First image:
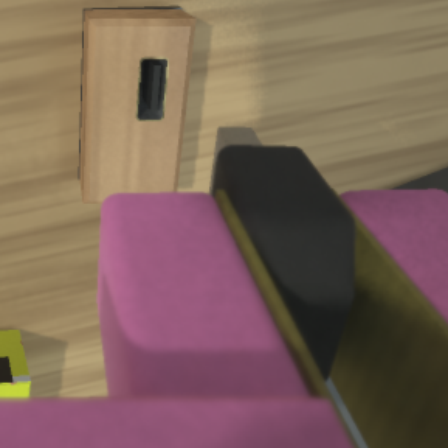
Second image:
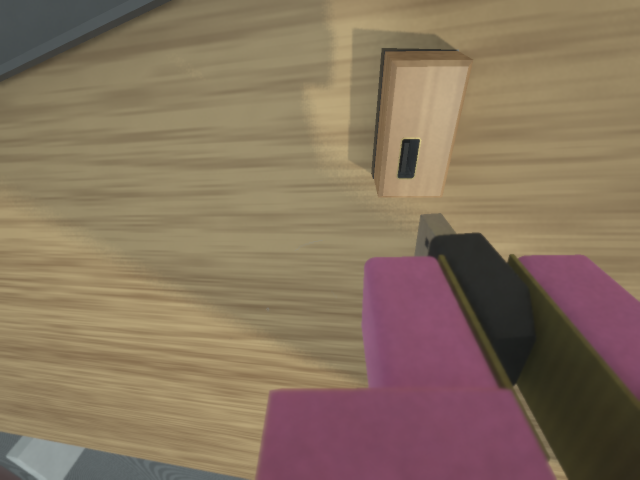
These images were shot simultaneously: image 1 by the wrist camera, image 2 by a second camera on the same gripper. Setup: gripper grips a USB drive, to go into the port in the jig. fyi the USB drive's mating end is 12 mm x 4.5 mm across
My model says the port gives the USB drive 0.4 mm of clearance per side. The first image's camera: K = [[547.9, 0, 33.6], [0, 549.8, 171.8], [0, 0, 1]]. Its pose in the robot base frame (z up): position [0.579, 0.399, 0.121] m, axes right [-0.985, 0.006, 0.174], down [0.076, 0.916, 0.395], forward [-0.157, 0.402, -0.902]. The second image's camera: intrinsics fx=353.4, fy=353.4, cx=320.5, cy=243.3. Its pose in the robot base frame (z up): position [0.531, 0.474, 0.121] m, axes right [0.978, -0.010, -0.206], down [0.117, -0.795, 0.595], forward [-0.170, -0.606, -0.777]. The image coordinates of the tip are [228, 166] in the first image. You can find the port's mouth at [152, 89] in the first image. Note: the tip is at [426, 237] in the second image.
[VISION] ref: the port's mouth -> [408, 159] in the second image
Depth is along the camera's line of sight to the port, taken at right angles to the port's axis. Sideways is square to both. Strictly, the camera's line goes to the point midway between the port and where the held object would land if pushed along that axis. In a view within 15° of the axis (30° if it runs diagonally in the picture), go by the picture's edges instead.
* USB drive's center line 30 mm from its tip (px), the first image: [295, 316]
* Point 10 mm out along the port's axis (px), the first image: [161, 103]
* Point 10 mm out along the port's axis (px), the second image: [414, 173]
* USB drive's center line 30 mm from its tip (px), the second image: [495, 350]
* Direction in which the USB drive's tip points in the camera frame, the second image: [-0.08, -0.55, 0.83]
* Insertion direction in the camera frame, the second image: [0.01, -0.61, 0.79]
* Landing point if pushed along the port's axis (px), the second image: [397, 159]
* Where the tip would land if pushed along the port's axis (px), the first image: [168, 89]

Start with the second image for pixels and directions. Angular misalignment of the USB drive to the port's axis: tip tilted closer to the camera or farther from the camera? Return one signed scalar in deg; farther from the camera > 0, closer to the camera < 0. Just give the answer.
1

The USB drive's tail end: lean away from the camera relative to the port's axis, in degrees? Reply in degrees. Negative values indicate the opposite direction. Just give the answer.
-1

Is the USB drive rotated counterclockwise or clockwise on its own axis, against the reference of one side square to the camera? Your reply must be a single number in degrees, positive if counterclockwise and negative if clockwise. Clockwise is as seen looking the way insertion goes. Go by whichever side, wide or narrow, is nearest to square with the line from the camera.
-33

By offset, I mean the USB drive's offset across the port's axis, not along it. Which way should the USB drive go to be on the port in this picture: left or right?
right

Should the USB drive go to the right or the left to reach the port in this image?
The right

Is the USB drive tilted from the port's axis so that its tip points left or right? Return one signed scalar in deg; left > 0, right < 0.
7

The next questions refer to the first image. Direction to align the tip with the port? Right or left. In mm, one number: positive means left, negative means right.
3
